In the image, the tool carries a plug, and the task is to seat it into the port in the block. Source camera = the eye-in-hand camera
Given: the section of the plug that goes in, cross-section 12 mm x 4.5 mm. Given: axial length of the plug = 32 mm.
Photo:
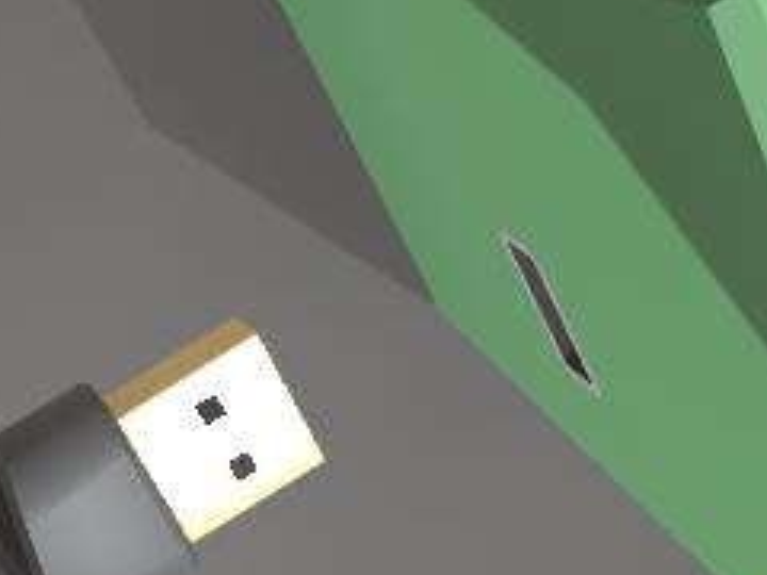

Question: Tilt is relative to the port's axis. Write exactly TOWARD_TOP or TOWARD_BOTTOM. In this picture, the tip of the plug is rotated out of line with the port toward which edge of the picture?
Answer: TOWARD_TOP
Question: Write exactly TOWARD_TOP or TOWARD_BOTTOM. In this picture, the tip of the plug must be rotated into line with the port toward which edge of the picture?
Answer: TOWARD_BOTTOM
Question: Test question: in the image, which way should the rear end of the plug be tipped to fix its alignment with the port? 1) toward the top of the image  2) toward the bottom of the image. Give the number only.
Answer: 1
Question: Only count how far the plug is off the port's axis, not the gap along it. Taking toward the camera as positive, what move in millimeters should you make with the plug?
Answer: -11 mm
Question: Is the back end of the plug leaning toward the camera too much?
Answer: Yes
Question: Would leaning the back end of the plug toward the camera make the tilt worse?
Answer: Yes
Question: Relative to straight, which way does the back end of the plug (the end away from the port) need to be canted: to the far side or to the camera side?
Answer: Far side
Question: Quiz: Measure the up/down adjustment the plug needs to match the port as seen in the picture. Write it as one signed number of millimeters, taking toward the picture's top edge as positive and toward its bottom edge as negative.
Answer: -5 mm
